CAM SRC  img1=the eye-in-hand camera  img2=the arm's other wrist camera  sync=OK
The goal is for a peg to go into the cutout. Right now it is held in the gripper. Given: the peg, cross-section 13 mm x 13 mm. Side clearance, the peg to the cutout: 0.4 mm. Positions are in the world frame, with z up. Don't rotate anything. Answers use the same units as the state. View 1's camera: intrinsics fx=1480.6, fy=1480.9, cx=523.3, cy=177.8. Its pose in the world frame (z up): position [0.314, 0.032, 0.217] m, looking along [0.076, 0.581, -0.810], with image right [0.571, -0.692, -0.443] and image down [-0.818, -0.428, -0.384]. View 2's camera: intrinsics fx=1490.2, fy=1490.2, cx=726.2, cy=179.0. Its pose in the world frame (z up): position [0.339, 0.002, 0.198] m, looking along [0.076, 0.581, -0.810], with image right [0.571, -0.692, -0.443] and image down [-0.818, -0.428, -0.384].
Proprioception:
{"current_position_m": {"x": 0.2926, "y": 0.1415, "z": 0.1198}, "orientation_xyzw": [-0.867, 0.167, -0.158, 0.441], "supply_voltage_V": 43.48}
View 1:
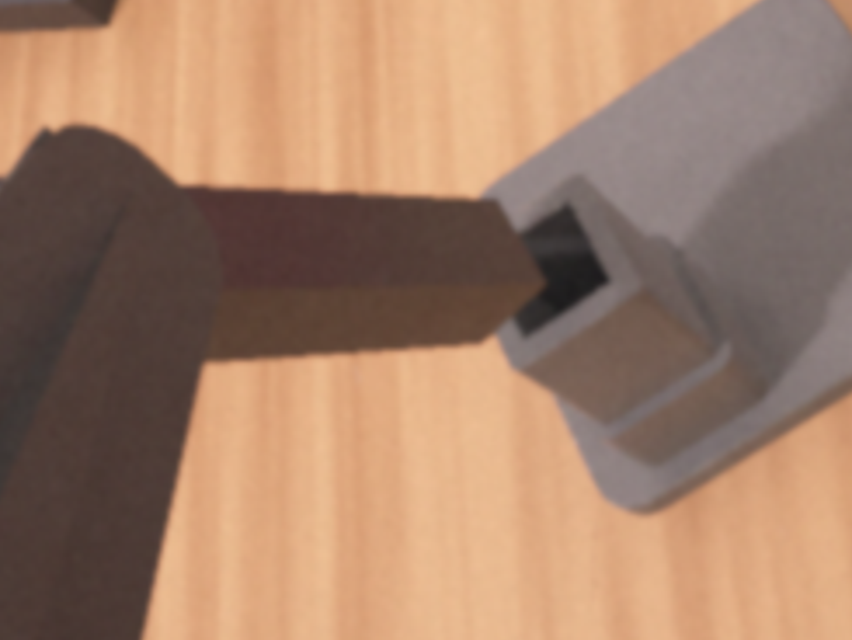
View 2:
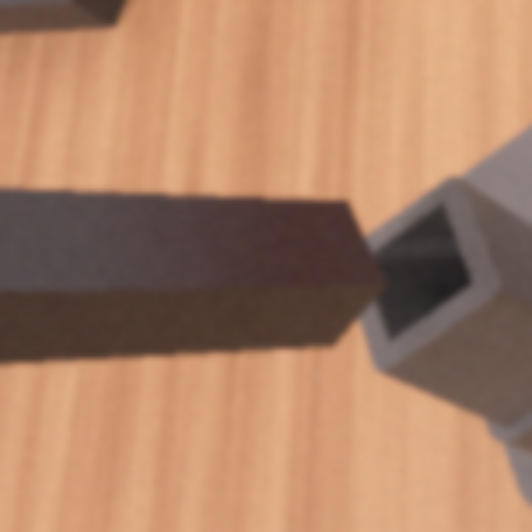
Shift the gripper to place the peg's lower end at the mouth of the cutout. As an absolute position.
{"x": 0.2971, "y": 0.1422, "z": 0.1089}

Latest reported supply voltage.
43.48 V
